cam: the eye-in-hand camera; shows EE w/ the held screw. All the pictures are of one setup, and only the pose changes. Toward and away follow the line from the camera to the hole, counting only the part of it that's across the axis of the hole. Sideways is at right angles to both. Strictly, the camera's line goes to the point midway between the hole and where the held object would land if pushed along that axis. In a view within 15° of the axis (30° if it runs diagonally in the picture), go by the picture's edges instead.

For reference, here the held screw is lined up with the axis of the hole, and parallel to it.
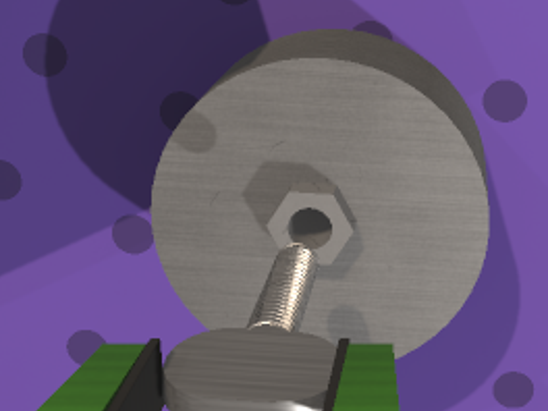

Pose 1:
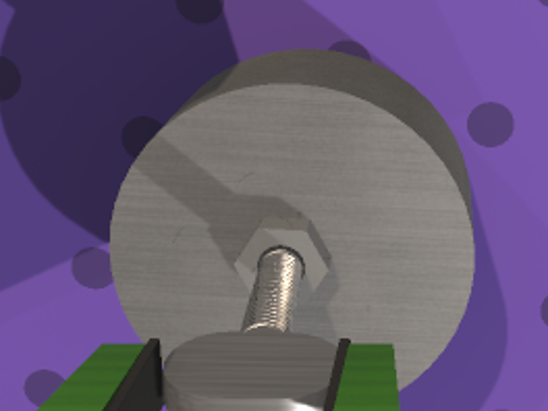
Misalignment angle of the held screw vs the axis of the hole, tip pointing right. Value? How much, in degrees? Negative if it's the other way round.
-3
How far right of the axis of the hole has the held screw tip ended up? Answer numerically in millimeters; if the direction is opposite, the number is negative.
+0.1
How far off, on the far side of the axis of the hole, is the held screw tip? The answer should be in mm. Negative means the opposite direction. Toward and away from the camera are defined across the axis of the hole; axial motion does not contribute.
+0.1
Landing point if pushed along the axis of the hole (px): (281, 268)
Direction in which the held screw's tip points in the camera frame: [-0.07, -0.19, 0.98]
